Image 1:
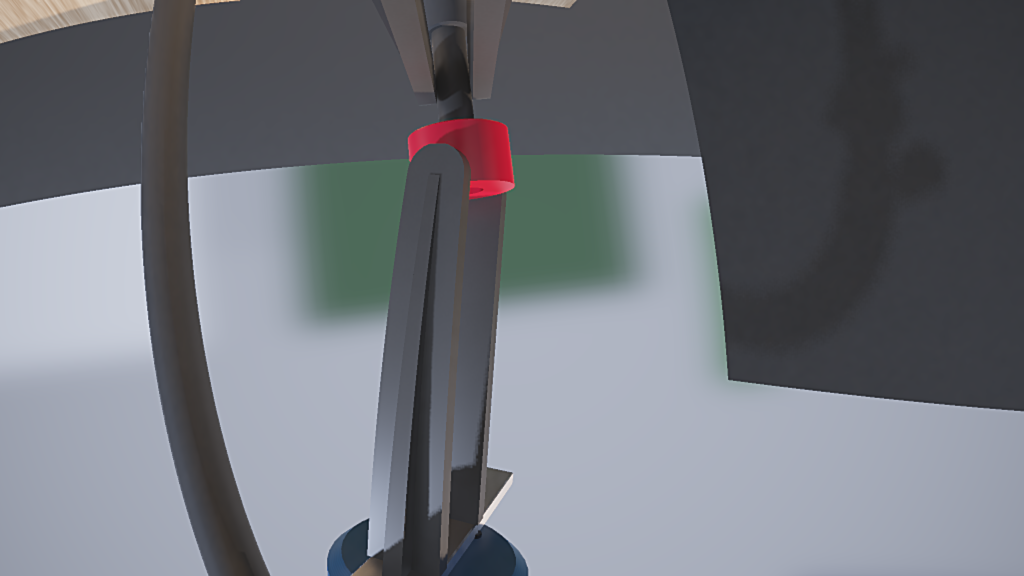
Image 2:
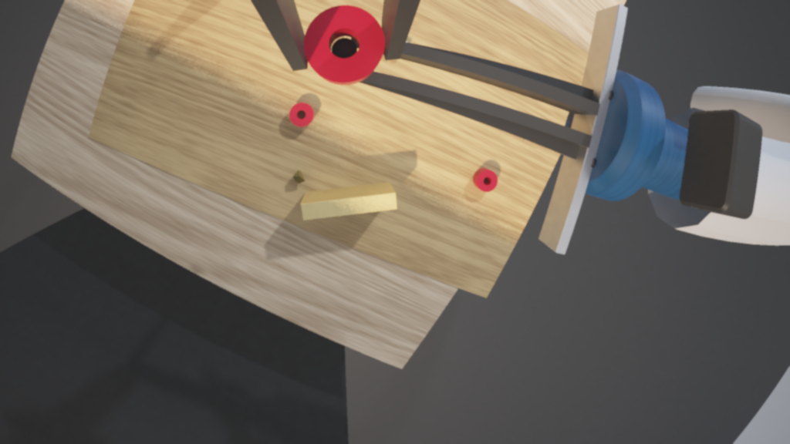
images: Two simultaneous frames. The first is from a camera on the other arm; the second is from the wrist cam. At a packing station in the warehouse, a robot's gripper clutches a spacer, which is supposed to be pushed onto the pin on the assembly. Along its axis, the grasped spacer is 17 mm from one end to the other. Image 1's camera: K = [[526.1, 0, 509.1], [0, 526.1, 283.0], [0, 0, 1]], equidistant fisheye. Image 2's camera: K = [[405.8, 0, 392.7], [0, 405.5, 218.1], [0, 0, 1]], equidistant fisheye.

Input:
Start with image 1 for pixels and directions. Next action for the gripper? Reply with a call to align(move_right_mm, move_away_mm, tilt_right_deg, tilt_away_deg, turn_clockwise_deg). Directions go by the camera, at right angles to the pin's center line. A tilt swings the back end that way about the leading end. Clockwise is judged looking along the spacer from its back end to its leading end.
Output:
align(0.1, 0.3, 0, 0, 0)
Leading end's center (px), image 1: (457, 134)
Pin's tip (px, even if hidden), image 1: (458, 134)
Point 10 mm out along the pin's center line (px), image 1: (461, 167)
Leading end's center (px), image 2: (344, 49)
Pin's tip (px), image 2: (344, 50)
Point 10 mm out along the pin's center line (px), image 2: (343, 46)
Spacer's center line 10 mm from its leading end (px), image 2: (344, 46)
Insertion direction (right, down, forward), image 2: [-0.10, -0.27, 0.96]
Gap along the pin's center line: 0.2 mm
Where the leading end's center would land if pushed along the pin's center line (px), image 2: (344, 49)
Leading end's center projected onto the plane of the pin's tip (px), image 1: (457, 133)
